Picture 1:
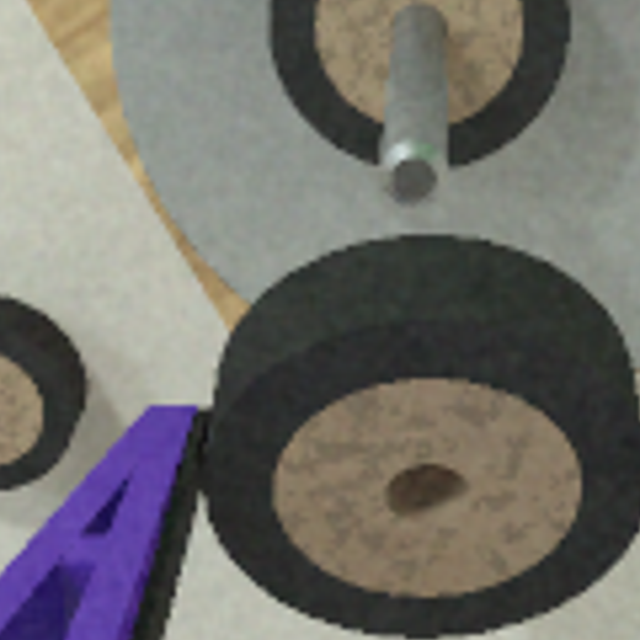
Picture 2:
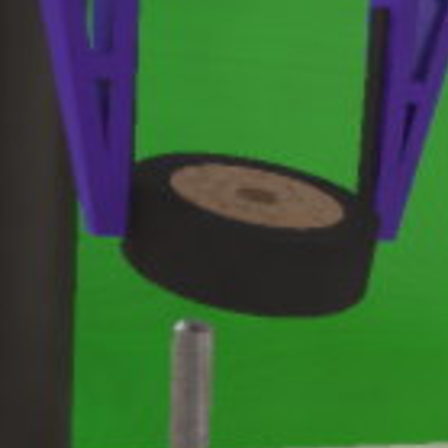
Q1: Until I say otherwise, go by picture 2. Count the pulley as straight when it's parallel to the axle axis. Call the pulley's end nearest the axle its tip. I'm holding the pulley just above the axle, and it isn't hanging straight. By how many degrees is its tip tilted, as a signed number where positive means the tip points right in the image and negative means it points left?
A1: -6°
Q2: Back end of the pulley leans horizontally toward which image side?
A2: Right
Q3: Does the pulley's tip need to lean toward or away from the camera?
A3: It needs to lean toward the camera.
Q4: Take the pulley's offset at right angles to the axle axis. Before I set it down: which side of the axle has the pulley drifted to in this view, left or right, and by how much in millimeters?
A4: Right, 7.8 millimeters
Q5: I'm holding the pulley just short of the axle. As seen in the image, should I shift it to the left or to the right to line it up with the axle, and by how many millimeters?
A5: To the left, 7.8 mm
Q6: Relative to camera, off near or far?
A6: Near
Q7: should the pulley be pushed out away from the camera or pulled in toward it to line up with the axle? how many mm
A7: pushed out away from the camera, 15.5 mm
